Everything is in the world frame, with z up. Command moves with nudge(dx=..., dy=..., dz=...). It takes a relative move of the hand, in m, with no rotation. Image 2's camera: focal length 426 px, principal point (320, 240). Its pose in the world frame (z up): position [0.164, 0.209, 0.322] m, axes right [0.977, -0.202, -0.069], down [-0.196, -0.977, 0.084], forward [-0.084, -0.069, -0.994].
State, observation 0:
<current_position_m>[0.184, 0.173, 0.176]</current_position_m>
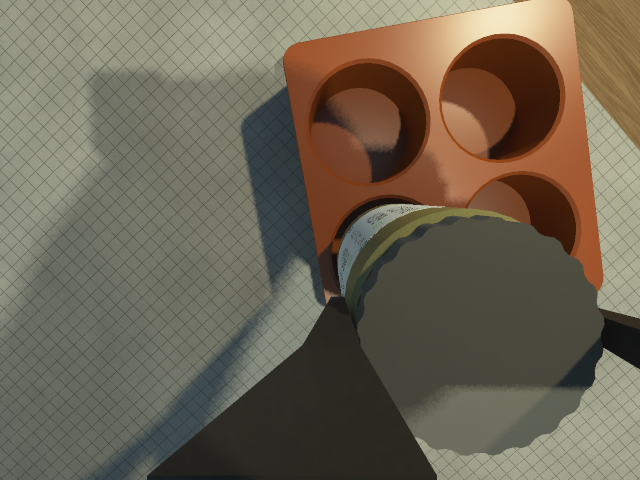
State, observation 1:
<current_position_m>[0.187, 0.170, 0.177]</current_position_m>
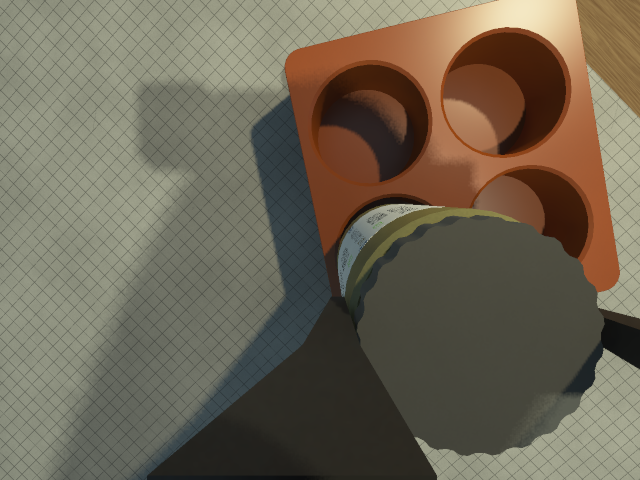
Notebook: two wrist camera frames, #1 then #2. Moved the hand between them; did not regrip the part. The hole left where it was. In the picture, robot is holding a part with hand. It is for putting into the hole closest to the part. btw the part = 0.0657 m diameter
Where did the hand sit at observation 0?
[0.184, 0.173, 0.176]
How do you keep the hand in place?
nudge(dx=0.000, dy=0.000, dz=0.000)
